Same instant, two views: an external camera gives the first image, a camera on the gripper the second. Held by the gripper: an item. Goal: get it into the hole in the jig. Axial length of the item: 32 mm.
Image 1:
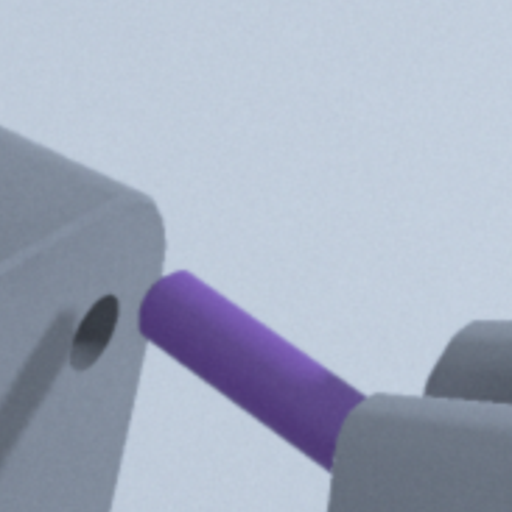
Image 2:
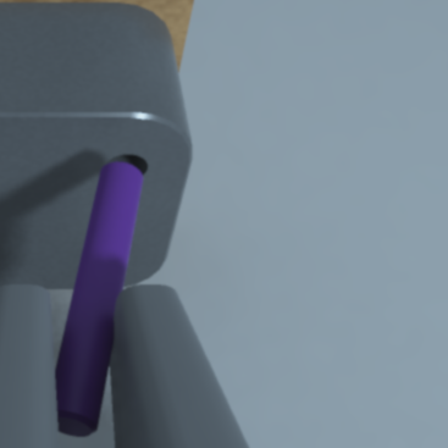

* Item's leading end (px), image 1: [162, 301]
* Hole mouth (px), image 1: [94, 333]
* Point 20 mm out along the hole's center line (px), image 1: [348, 460]
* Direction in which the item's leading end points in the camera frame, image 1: [-0.60, -0.43, 0.68]
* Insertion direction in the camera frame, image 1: [-0.77, -0.36, 0.52]
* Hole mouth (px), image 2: [126, 168]
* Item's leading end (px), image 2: [122, 172]
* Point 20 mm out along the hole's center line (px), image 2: [141, 301]
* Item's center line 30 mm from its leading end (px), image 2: [74, 403]
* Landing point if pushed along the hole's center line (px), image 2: [118, 140]
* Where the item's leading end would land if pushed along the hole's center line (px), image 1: [97, 269]
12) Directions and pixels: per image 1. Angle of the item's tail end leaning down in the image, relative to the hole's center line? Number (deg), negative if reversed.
+8
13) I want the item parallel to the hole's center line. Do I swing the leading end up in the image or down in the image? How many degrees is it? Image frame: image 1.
Down, 8°
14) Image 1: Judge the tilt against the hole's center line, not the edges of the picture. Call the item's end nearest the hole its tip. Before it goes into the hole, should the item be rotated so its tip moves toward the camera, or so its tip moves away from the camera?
It should be rotated so its tip moves toward the camera.
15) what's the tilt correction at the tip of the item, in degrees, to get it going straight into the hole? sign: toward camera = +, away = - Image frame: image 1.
+12°
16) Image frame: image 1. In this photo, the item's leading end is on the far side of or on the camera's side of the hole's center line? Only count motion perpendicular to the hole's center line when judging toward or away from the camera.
Camera's side
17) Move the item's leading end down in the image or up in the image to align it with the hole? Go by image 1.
Down
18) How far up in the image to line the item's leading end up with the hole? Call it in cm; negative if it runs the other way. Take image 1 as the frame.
-0.4
